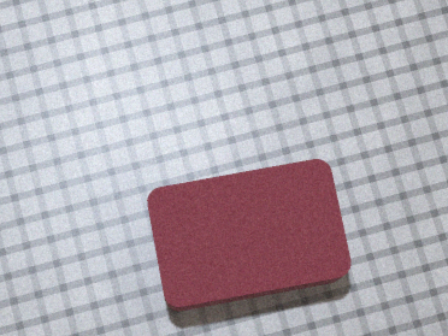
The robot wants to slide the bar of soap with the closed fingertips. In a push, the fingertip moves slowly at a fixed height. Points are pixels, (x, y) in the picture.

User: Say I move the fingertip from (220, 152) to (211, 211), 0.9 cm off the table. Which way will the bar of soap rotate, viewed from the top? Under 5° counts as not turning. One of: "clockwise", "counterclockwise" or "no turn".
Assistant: counterclockwise
